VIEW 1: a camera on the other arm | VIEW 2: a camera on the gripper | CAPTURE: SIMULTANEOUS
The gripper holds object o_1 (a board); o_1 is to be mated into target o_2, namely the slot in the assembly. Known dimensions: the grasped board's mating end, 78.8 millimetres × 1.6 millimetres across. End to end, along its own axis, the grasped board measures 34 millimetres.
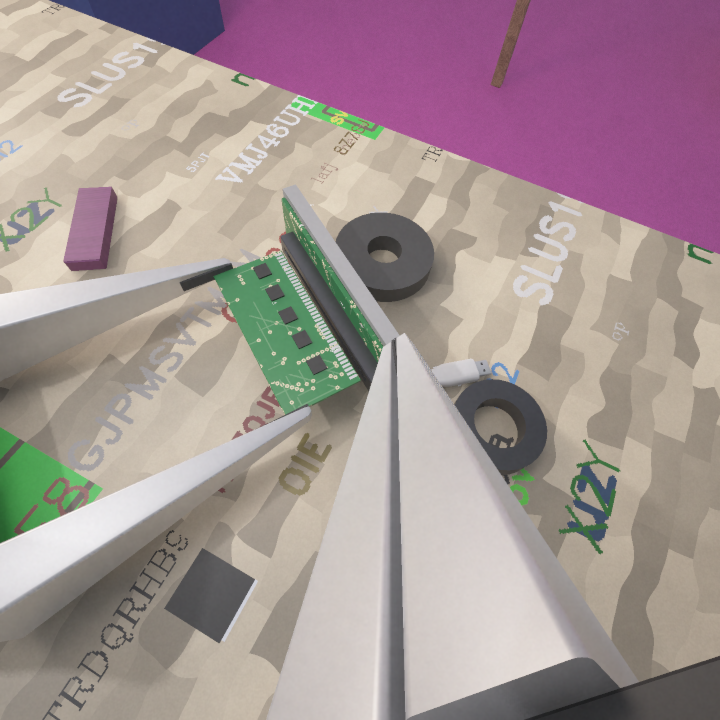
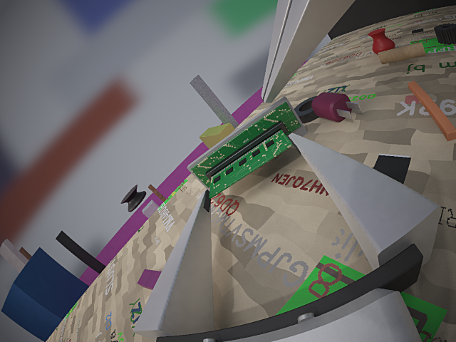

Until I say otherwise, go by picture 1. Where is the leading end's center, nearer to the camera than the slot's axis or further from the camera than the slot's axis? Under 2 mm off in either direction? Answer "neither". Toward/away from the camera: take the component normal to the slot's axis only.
neither
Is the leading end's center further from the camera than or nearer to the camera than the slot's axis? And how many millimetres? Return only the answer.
0.1 mm nearer
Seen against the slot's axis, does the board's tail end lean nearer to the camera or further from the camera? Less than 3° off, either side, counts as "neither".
neither
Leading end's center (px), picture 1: (318, 311)
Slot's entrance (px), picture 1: (321, 309)
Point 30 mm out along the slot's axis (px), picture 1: (260, 336)
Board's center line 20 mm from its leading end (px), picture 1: (277, 328)
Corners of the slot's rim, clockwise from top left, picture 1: (285, 250), (363, 375), (363, 377), (286, 253)
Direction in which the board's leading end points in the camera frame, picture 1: [0.87, -0.42, 0.27]
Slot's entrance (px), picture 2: (245, 153)
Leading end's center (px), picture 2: (245, 154)
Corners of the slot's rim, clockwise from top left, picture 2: (212, 175), (279, 129), (280, 131), (213, 176)
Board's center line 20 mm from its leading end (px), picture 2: (247, 164)
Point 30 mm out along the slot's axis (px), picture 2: (248, 169)
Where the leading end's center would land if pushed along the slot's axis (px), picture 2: (245, 153)
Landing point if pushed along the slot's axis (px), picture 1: (321, 309)
